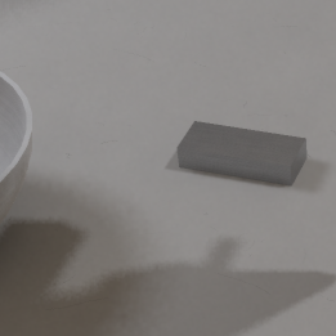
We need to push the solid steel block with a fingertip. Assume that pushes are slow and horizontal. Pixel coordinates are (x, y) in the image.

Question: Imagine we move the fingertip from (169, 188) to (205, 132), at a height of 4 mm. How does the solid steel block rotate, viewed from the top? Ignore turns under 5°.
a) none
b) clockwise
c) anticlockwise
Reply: b
